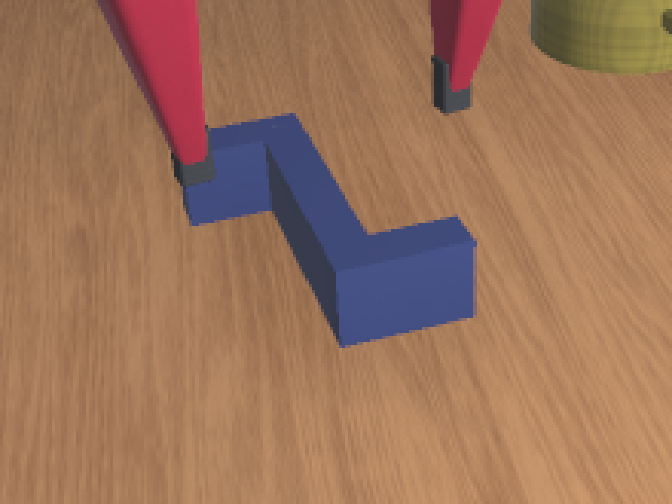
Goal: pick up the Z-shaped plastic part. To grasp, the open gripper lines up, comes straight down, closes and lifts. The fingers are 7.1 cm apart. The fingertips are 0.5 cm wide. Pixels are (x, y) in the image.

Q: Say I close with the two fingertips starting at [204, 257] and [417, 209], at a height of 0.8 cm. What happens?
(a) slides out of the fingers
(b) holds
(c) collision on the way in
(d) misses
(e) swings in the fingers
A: b
